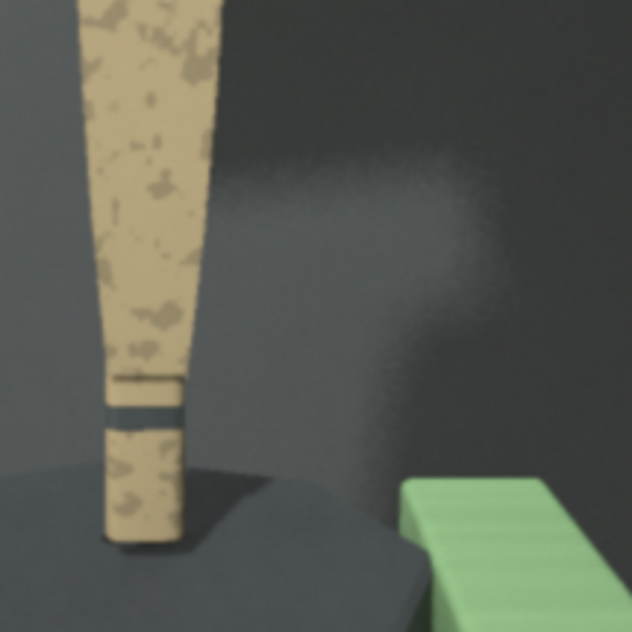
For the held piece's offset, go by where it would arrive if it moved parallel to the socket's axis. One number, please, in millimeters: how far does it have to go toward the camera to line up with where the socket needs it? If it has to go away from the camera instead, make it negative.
-2.9 mm
